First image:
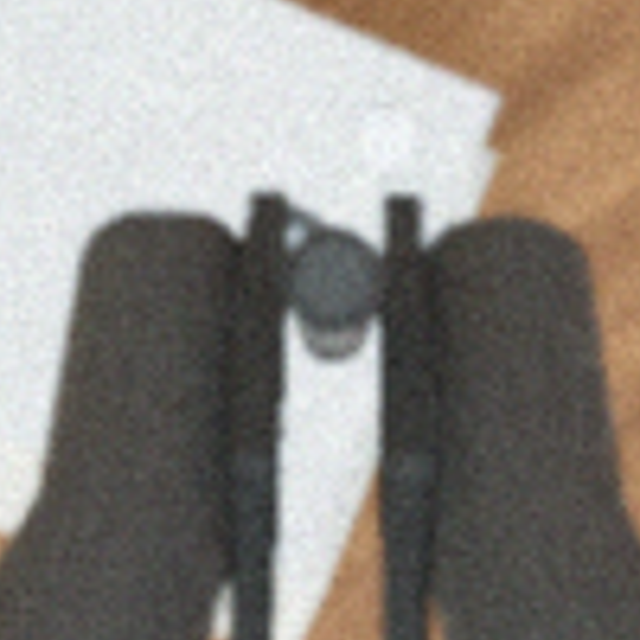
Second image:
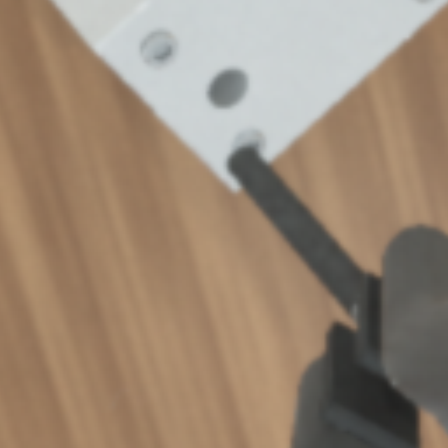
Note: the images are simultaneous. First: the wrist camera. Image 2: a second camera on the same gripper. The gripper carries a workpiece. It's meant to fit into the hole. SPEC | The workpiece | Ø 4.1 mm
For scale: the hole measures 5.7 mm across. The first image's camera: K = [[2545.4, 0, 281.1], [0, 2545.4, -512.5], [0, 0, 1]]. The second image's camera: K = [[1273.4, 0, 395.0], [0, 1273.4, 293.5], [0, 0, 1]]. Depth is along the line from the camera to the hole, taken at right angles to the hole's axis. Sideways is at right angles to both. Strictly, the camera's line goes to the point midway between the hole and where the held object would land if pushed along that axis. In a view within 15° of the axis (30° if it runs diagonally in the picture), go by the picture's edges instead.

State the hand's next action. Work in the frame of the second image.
Move the workpiece 4.4 mm right and 3.6 mm farther from the camera. Then slide it straight in.
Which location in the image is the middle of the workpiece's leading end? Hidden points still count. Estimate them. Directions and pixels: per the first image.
[333, 327]
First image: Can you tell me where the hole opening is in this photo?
[292, 252]
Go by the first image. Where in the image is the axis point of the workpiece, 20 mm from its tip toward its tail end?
[333, 310]
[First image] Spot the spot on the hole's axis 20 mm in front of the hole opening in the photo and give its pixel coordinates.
[287, 227]
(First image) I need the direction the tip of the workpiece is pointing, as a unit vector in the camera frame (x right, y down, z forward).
[0.02, 0.35, 0.94]
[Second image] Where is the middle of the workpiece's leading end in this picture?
[239, 158]
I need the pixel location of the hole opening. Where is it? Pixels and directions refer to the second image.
[228, 88]
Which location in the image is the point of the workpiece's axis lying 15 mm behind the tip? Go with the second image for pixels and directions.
[303, 232]
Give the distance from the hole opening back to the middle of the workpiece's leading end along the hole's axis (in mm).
14.3
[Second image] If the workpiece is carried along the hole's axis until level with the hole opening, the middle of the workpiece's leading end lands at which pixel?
[185, 95]
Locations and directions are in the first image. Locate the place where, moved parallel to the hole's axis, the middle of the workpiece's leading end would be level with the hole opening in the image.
[333, 337]
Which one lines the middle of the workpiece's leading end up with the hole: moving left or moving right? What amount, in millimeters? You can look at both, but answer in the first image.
2.5 mm left
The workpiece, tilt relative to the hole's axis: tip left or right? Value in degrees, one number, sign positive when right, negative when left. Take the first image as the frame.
0
